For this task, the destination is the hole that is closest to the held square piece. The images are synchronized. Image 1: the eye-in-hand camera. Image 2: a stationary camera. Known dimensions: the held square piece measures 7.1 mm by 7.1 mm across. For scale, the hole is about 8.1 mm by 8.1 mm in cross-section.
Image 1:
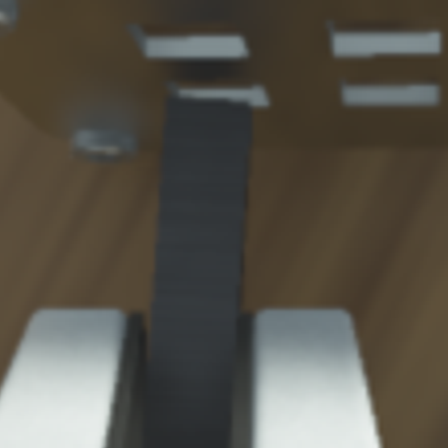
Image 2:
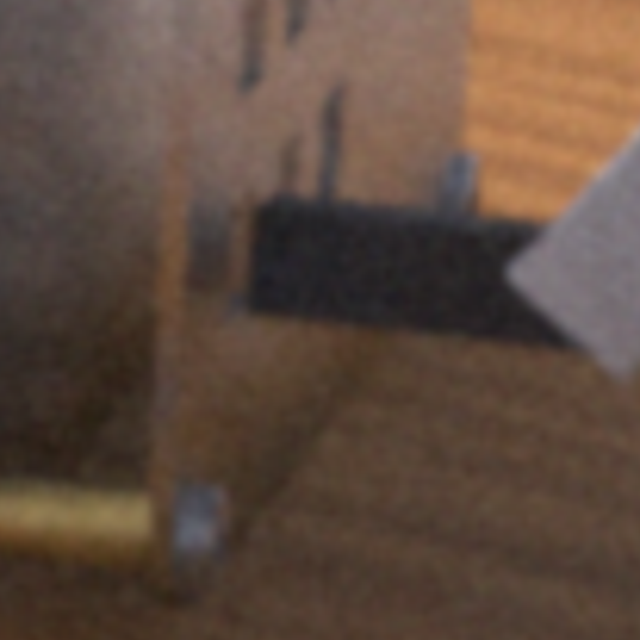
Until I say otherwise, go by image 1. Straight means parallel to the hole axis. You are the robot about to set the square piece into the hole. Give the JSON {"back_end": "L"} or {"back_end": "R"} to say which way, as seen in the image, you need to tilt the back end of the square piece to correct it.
{"back_end": "R"}
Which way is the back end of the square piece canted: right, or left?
It's canted left.
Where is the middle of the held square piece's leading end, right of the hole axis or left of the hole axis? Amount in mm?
left, 1 mm
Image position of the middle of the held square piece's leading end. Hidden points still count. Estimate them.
(210, 108)
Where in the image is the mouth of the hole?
(217, 93)
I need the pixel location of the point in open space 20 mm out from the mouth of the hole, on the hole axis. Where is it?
(213, 323)
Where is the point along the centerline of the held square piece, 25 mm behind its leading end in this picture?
(191, 397)
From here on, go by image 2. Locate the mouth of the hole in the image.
(243, 249)
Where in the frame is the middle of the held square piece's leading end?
(261, 253)
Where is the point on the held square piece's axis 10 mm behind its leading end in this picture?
(413, 269)
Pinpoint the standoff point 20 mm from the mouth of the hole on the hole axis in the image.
(551, 279)
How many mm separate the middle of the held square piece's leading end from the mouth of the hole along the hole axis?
1 mm
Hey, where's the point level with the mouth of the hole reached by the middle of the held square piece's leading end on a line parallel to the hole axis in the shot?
(241, 251)
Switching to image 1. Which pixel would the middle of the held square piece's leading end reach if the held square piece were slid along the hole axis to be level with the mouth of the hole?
(211, 93)
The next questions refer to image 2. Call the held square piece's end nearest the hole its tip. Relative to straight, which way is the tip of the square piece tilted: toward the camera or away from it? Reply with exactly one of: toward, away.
away
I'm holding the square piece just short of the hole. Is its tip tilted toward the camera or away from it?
Away from the camera.
